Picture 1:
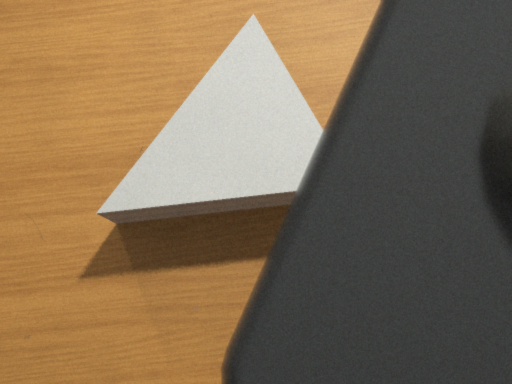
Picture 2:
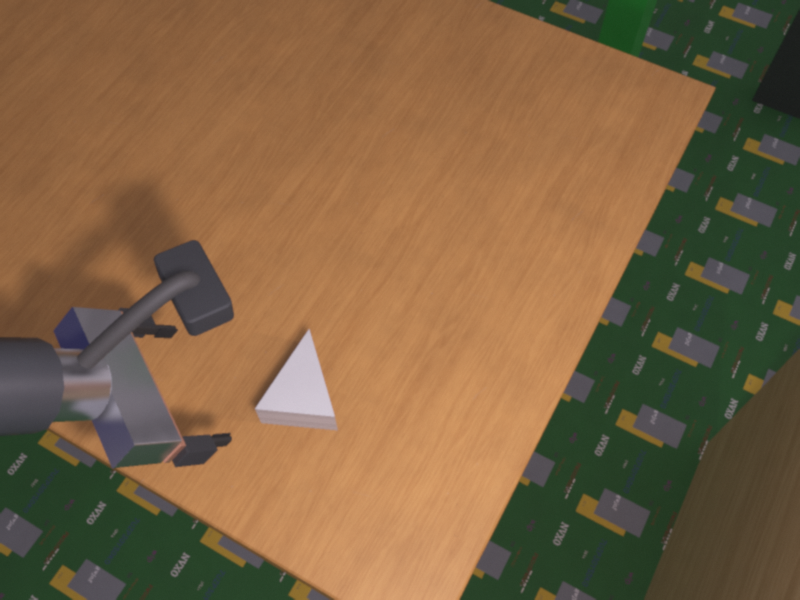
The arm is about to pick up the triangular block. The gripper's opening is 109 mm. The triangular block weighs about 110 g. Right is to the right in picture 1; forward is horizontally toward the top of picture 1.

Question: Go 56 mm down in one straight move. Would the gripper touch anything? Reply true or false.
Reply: false
